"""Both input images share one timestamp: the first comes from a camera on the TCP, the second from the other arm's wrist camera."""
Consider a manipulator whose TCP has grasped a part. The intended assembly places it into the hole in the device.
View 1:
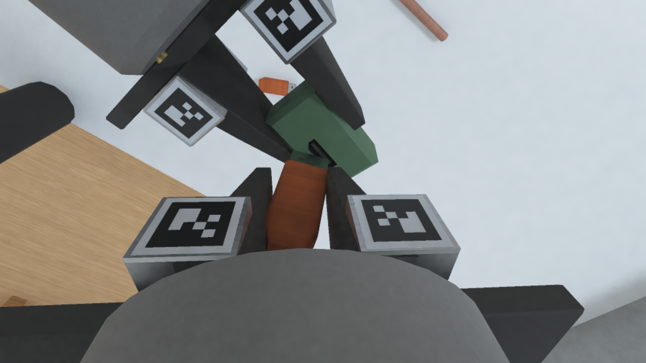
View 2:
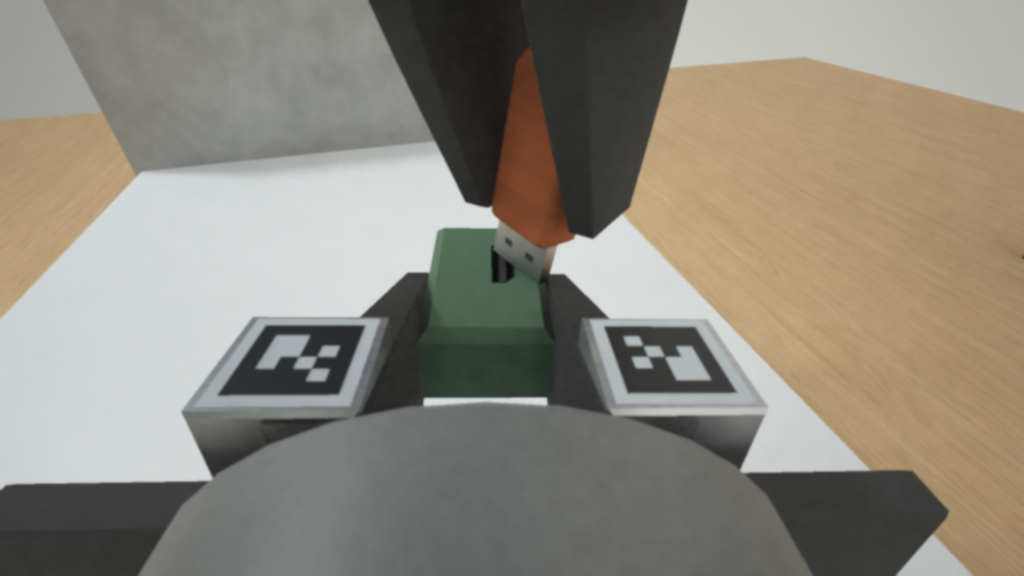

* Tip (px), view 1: (310, 158)
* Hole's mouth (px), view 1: (321, 155)
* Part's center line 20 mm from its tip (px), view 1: (300, 195)
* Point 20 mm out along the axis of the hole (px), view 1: (319, 187)
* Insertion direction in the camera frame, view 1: [0.02, -0.60, 0.80]
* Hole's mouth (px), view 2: (502, 263)
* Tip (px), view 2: (522, 264)
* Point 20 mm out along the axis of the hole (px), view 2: (505, 171)
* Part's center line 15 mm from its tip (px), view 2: (538, 198)
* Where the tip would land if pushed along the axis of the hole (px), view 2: (522, 267)
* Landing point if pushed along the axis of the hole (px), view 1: (310, 157)
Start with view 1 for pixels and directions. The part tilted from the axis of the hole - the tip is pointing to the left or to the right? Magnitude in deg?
6° right
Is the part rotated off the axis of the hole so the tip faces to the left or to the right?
Right
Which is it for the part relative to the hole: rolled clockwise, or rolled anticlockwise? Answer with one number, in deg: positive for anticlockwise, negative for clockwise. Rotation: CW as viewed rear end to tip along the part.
38
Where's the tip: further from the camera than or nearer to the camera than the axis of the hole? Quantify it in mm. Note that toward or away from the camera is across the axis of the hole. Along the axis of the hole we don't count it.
1.6 mm further
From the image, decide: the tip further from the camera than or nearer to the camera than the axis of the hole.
Further
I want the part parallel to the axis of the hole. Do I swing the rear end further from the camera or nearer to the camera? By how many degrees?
6° nearer
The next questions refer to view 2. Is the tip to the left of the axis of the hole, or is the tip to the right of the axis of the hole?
Right
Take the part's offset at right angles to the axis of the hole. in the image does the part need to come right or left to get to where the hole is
left
